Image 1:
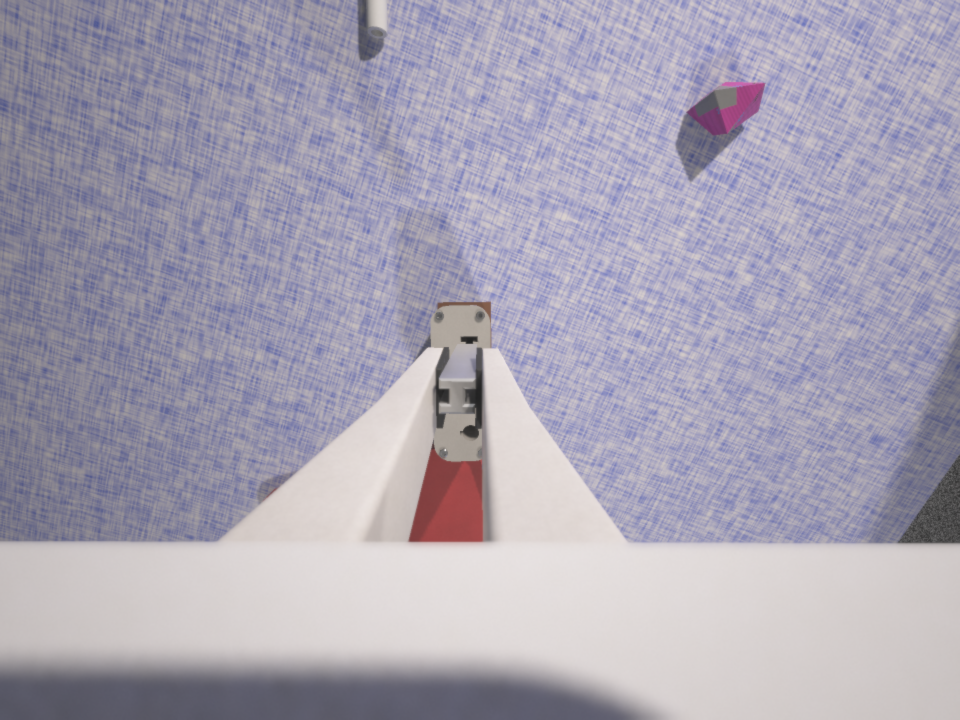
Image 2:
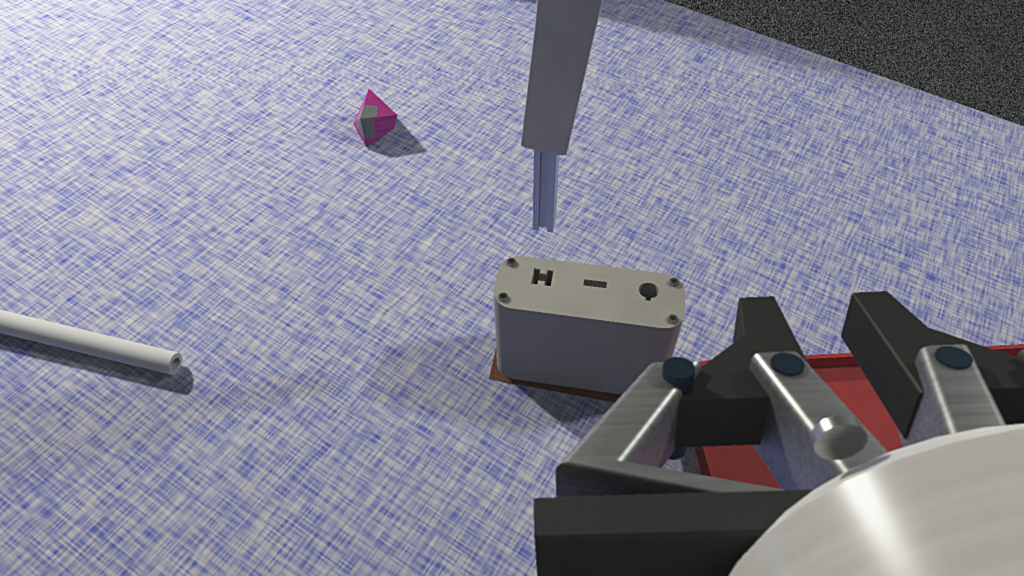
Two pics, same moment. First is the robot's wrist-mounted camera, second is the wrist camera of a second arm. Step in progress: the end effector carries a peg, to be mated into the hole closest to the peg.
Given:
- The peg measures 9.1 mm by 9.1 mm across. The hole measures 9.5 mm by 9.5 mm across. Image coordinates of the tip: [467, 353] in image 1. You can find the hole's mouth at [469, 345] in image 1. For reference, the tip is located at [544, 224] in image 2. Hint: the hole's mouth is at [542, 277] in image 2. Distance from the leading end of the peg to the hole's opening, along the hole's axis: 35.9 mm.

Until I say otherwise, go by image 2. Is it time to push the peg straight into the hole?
Yes. It's lined up and straight, so push it straight in.
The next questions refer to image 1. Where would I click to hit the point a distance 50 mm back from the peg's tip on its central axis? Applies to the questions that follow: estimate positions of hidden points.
[462, 371]
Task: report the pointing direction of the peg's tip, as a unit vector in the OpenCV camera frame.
[-0.02, -0.15, 0.99]
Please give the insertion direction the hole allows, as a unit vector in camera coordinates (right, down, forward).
[-0.02, -0.15, 0.99]
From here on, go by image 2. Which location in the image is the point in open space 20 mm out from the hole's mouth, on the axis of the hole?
[543, 249]
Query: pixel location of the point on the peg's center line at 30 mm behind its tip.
[546, 173]
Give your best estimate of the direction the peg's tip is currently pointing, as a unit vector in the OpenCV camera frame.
[0.02, 0.63, 0.77]
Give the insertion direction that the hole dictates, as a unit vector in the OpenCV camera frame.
[0.02, 0.63, 0.77]
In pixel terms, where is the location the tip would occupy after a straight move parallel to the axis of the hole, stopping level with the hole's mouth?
[542, 277]
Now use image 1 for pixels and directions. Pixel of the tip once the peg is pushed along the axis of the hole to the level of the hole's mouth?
[469, 345]
